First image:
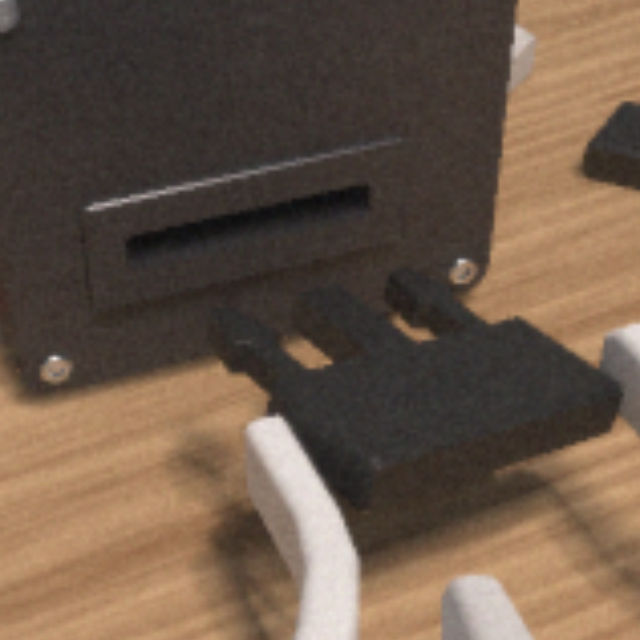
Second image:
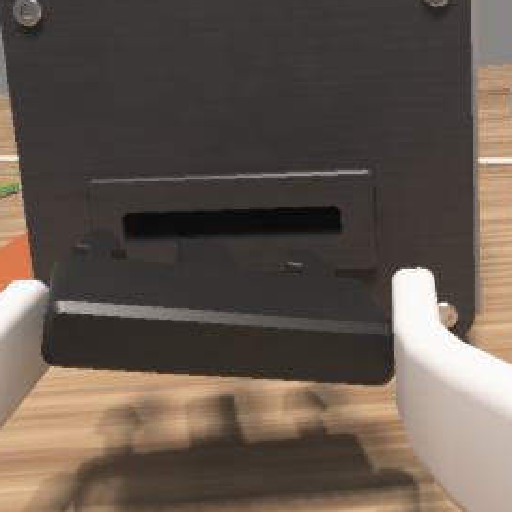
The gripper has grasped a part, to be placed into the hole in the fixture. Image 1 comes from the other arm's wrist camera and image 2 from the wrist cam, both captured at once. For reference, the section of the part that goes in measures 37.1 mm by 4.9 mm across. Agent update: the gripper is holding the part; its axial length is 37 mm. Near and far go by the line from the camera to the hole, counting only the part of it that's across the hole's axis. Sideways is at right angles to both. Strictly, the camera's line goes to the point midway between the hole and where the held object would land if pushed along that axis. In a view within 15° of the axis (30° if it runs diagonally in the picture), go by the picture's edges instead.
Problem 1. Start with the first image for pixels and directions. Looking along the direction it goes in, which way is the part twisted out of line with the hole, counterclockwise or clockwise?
It's twisted 12° clockwise out of line.
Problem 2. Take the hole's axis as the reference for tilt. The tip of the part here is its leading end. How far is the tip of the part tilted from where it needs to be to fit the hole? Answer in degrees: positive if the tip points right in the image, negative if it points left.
-13°
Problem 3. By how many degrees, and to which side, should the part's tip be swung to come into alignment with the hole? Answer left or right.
13 degrees, right
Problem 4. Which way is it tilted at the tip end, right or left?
left
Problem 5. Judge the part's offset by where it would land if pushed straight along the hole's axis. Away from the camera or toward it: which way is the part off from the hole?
toward
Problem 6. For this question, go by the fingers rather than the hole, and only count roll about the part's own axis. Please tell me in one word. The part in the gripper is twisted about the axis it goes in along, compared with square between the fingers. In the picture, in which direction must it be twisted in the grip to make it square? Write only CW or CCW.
CCW
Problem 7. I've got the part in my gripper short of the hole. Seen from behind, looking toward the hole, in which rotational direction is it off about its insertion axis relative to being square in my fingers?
Clockwise
